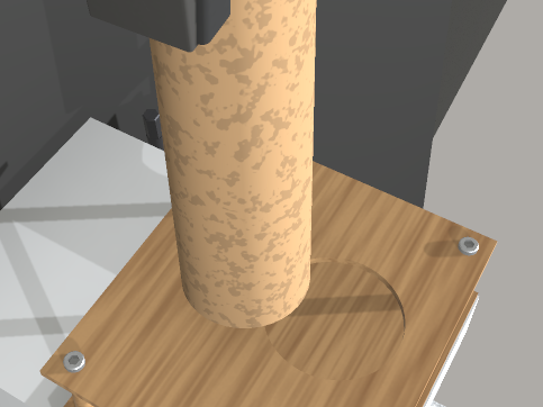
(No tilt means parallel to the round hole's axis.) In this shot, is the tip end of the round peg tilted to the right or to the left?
It's tilted to the right.
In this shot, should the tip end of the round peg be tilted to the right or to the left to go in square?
It should be tilted to the left.
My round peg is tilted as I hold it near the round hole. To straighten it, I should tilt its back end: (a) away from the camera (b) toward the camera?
b
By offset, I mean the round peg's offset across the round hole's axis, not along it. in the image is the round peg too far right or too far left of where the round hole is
too far left
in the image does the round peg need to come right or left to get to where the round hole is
right
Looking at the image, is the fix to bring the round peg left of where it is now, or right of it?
The fix is to bring it right.
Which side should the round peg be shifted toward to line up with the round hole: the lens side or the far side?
the lens side
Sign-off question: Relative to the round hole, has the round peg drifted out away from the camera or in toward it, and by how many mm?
Out away from the camera, 1.7 mm
